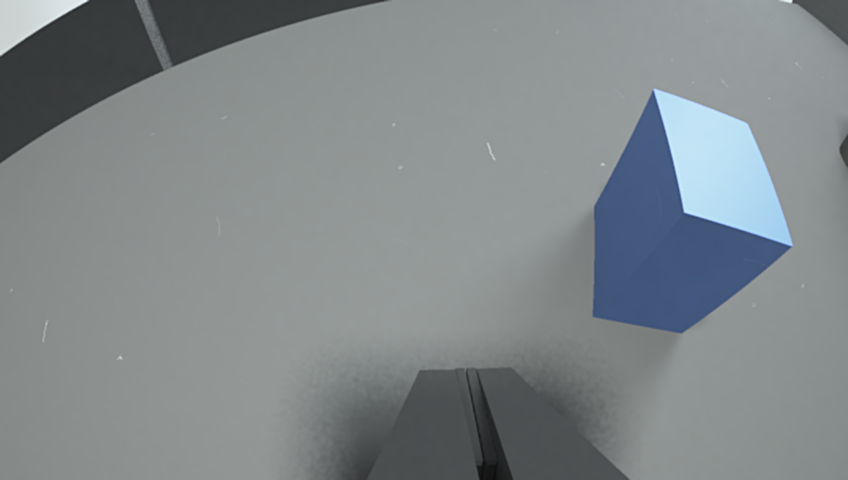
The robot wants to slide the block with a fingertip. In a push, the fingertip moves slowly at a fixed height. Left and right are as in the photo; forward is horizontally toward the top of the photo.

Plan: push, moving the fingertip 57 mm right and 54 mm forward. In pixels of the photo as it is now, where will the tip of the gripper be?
(637, 204)

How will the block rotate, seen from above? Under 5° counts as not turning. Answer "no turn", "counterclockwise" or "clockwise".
clockwise

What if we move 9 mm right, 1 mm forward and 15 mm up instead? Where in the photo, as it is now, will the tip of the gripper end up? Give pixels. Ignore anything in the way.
(518, 375)

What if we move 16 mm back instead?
(463, 472)

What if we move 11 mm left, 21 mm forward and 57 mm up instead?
(413, 111)

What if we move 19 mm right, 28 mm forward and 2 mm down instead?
(533, 285)

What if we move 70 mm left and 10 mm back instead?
(166, 416)
